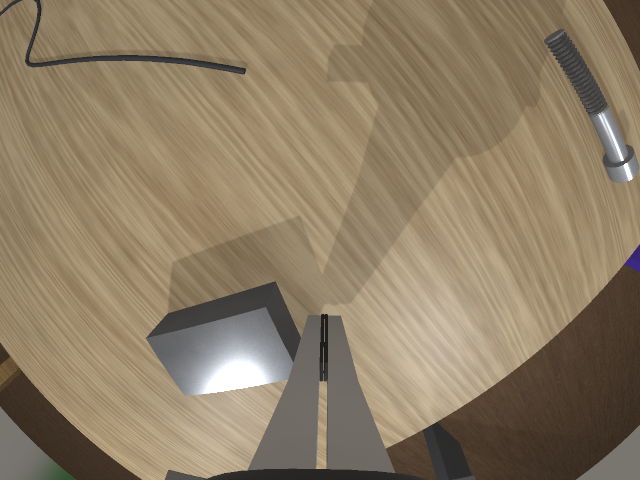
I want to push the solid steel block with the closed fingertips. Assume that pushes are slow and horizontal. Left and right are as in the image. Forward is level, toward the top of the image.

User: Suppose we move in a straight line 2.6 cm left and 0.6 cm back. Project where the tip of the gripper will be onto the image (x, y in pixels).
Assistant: (274, 331)

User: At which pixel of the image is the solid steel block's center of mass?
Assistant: (225, 343)

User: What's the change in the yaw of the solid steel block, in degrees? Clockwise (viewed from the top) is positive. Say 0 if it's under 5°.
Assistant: 0
